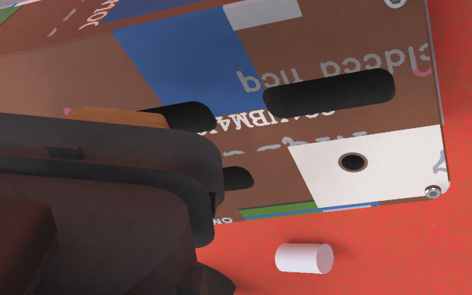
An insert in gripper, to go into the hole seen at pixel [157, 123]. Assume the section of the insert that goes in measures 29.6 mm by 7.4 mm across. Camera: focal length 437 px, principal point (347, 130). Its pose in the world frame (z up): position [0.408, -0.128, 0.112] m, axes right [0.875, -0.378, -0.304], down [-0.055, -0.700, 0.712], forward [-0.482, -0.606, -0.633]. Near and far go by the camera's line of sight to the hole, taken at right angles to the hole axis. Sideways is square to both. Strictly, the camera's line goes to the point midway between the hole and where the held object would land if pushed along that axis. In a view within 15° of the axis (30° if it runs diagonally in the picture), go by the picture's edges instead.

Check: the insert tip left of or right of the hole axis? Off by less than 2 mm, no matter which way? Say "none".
left

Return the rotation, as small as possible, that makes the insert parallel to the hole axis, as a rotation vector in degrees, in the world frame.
[0, -3, 0]

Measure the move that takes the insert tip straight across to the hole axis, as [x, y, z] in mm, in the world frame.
[-3.1, -10.3, 0.4]

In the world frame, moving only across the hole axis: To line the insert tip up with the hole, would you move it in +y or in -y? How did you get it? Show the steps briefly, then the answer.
Move right ≈ 7.2 mm, along [0.49, -0.85, -0.17]
Move away from the camera ≈ 8.0 mm, along [-0.83, -0.52, 0.21]
y: 7.2 × -0.85 + 8.0 × -0.52 = -10.3 mm
Final answer: -y

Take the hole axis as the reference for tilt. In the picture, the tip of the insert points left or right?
left

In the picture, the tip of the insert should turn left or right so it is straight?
right

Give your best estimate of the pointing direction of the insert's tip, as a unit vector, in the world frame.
[-0.31, 0.04, -0.95]

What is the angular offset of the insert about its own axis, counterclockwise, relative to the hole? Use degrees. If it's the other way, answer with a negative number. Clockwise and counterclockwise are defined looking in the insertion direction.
-22

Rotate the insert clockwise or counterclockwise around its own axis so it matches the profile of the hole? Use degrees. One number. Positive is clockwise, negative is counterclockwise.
-22

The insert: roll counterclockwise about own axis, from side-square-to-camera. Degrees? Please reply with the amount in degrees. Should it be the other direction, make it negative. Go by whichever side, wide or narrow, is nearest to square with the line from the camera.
29

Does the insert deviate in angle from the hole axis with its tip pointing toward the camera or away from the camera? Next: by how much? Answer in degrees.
away, 2 degrees

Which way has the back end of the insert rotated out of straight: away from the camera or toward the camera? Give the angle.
Toward the camera, 2°

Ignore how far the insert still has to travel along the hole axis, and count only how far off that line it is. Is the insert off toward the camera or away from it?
toward

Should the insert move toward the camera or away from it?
away
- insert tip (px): (125, 117)
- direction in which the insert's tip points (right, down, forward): [0.00, -0.69, 0.73]
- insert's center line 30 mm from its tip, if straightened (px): (58, 226)
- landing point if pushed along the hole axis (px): (140, 92)
